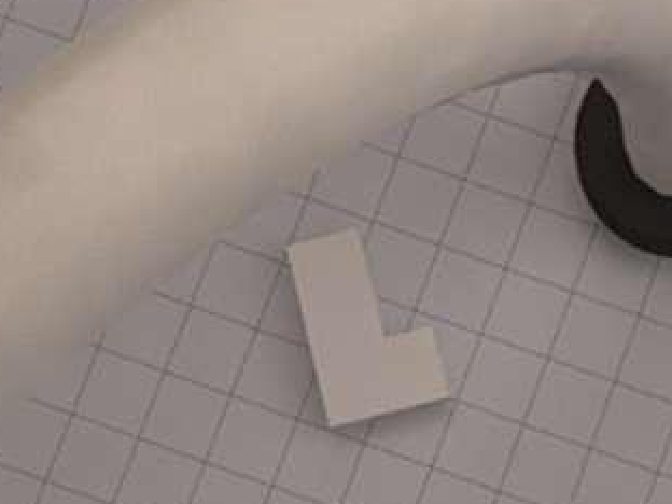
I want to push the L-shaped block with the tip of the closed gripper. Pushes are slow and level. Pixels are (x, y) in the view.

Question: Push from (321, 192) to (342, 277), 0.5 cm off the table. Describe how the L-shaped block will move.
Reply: It slides along with almost no turn.

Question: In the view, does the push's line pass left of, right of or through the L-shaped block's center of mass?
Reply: Through it
